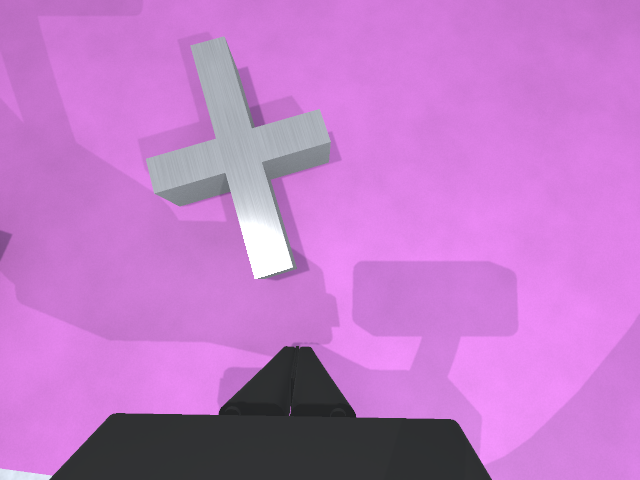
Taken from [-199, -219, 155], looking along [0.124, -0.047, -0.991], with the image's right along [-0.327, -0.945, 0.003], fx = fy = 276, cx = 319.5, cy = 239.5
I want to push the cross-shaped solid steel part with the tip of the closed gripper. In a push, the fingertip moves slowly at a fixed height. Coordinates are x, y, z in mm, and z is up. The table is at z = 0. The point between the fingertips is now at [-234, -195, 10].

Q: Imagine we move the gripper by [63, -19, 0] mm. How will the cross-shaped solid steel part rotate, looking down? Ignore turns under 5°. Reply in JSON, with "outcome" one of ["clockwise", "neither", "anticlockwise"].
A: {"outcome": "anticlockwise"}

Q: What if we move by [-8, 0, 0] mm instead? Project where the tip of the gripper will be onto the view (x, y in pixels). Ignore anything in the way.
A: [302, 375]

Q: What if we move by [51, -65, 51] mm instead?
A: [416, 195]

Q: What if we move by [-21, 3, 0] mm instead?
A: [304, 403]
